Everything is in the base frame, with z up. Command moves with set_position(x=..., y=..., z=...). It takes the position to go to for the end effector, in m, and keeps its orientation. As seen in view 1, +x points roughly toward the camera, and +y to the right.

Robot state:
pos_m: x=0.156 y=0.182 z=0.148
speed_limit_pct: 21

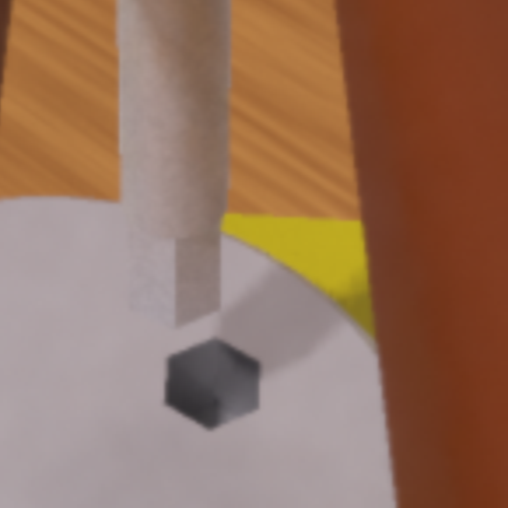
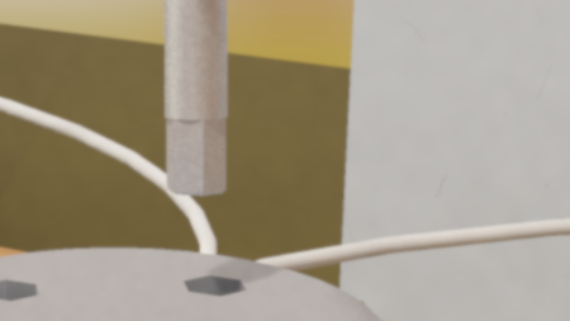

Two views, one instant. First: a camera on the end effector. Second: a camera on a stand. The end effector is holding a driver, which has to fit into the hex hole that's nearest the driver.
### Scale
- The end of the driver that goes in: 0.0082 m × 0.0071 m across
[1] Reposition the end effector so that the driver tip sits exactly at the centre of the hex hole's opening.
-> set_position(x=0.155, y=0.185, z=0.135)
